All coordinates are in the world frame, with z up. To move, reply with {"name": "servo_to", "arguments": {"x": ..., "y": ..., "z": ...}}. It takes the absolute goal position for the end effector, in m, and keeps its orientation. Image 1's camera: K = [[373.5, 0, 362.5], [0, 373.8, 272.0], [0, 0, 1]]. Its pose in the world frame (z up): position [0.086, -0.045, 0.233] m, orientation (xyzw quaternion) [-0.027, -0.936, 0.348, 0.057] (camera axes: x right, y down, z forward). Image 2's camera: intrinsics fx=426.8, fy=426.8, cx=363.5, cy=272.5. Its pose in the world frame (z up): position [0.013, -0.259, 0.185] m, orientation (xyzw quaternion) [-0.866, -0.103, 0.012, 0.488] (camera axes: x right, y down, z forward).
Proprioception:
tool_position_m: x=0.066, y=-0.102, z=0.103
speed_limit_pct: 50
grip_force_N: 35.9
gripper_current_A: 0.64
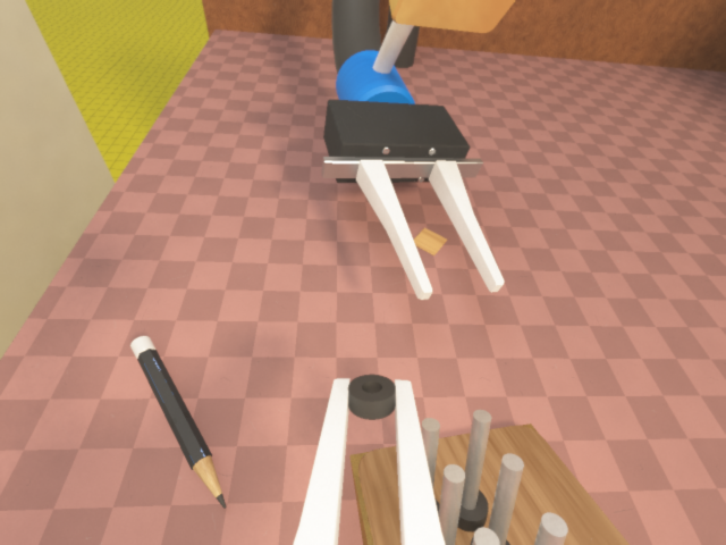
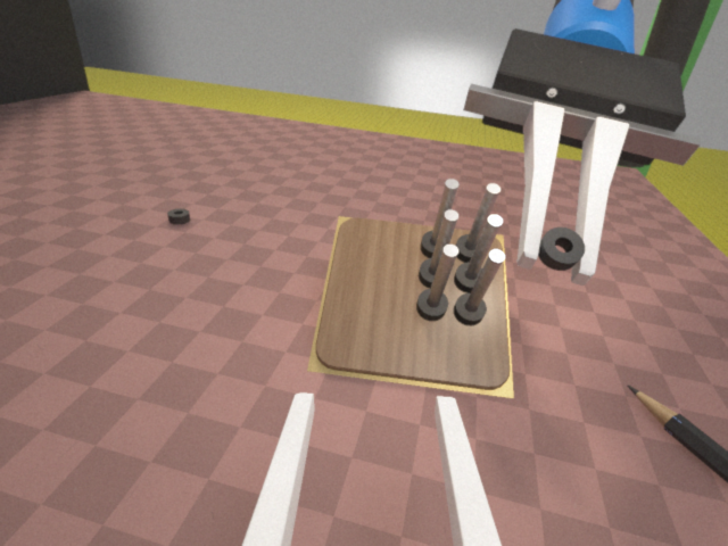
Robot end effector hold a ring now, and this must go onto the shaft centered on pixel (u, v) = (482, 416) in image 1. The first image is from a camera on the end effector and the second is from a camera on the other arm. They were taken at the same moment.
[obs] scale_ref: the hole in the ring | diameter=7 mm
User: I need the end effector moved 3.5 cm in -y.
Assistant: {"name": "servo_to", "arguments": {"x": 0.066, "y": -0.137, "z": 0.103}}
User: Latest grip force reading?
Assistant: 35.9 N
